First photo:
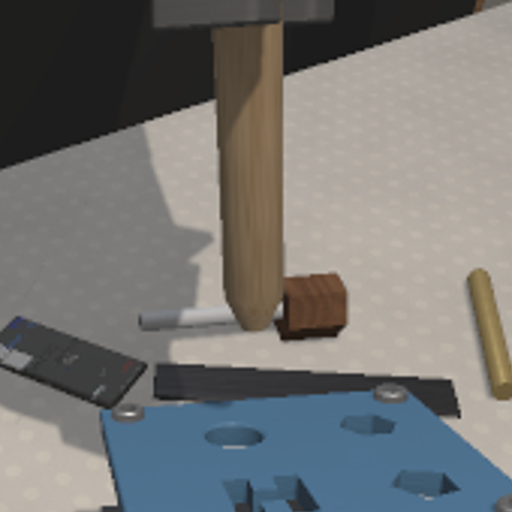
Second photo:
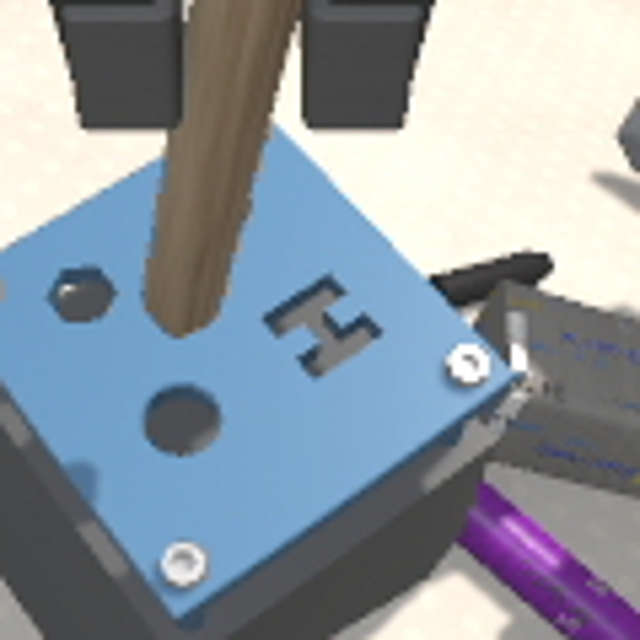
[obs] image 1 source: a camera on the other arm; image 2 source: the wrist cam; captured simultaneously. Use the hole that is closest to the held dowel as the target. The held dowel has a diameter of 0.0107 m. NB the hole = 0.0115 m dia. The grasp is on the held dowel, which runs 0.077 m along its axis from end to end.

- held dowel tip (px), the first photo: [254, 326]
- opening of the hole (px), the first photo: [233, 434]
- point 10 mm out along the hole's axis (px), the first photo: [234, 386]
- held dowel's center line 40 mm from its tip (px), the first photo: [249, 99]
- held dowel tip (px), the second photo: [176, 321]
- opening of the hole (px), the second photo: [180, 419]
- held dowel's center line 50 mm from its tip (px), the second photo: [228, 81]
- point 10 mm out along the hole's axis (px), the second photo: [177, 388]
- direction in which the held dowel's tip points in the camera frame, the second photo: [-0.15, 0.58, 0.80]
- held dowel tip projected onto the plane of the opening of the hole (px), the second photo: [182, 396]
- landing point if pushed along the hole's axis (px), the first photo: [251, 438]
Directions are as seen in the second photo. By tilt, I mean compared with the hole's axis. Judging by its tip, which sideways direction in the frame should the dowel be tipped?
Right
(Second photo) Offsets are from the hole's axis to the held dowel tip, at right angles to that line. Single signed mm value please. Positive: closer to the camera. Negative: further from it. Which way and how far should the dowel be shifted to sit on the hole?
3.8
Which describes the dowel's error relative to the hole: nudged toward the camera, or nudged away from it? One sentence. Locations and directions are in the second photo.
It's nudged away from the camera.
